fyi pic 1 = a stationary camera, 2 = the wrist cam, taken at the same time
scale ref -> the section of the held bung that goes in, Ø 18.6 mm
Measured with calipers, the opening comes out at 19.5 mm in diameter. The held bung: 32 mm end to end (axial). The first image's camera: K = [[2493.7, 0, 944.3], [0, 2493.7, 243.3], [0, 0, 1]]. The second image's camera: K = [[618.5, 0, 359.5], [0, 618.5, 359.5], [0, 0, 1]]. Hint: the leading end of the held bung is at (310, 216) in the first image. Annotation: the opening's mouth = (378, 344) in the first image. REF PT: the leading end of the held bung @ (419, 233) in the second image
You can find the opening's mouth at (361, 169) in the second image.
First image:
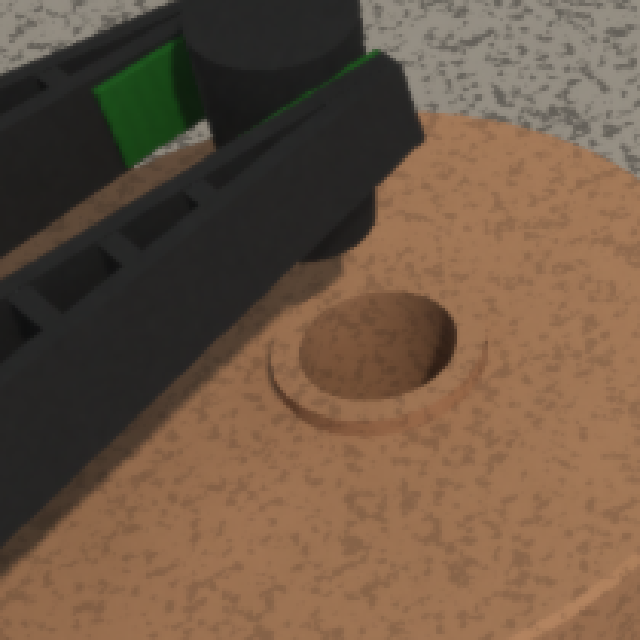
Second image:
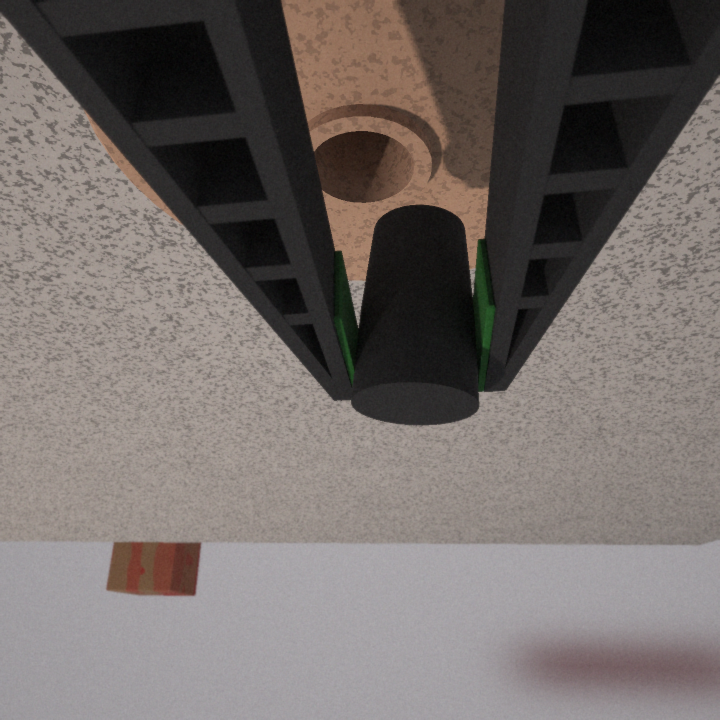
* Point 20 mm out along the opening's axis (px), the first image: (353, 225)
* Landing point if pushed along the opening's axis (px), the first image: (330, 303)
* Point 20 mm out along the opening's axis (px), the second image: (360, 261)
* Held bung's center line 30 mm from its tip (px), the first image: (273, 27)
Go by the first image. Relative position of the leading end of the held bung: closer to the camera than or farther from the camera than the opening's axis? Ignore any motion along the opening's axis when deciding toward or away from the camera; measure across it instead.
Farther
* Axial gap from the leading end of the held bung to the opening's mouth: 14.7 mm
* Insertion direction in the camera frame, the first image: [0.00, 0.74, 0.68]
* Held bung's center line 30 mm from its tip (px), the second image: (414, 393)
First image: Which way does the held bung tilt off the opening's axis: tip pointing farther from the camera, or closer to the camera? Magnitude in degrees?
Farther, 3 degrees
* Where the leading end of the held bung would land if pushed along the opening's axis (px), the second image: (417, 166)
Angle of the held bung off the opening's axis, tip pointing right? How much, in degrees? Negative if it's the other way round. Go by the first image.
-1
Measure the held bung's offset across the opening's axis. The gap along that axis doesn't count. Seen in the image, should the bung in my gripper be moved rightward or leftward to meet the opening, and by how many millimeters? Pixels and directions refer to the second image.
Leftward, 10.3 mm
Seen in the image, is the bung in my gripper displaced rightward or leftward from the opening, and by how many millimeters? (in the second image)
Rightward, 10.3 mm
